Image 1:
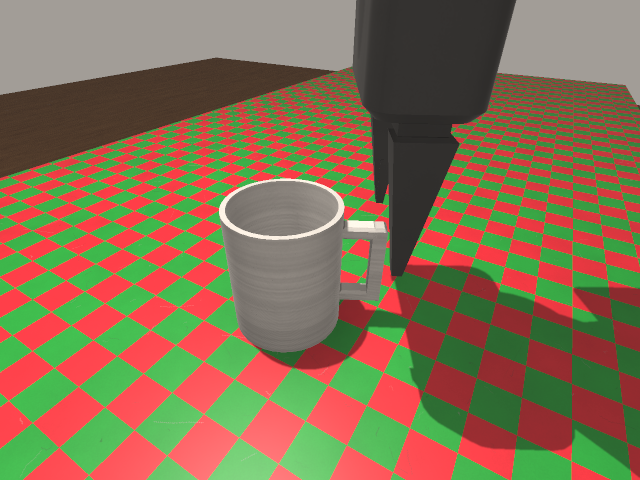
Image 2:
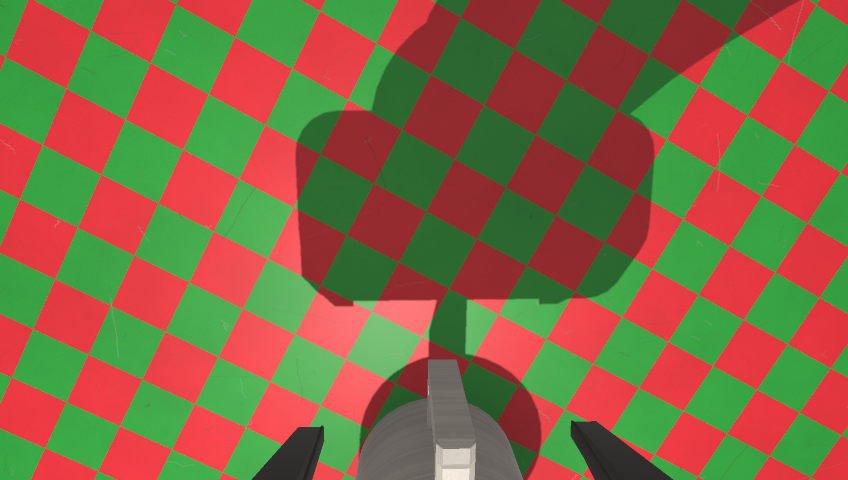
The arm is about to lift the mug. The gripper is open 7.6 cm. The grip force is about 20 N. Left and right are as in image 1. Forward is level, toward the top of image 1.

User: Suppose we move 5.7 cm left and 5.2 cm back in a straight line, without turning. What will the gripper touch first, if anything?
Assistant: The mug
